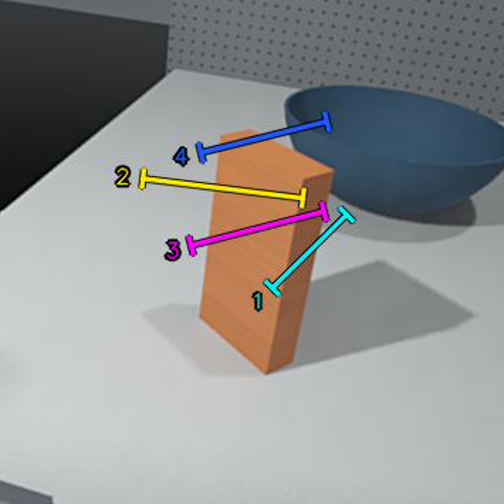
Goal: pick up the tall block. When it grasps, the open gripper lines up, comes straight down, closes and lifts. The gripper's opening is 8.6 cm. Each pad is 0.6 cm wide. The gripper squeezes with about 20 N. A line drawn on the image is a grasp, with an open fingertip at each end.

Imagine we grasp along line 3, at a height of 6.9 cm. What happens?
It's held firmly, and lifts cleanly.
